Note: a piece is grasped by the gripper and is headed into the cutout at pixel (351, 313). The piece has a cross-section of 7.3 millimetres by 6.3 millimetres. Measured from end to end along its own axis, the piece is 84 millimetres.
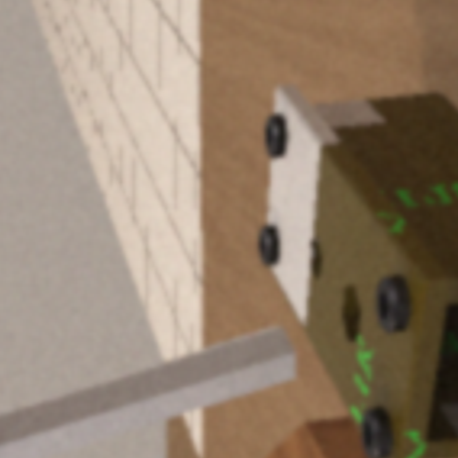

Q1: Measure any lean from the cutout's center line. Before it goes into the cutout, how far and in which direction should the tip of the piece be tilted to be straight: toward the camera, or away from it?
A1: 7.6° toward the camera
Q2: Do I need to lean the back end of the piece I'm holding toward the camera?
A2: No.
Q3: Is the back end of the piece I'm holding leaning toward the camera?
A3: Yes.
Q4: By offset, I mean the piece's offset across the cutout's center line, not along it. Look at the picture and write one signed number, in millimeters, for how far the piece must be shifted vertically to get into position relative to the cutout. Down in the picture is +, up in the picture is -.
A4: -3.9 mm
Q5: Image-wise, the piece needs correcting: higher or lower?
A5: Higher
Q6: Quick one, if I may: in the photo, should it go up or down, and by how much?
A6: Up, 3.9 mm
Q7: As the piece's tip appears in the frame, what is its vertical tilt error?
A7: Tip tilted up
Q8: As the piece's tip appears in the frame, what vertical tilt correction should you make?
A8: Tip tilted down
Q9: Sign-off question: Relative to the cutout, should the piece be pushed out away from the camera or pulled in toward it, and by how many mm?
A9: Out away from the camera, 7.4 mm
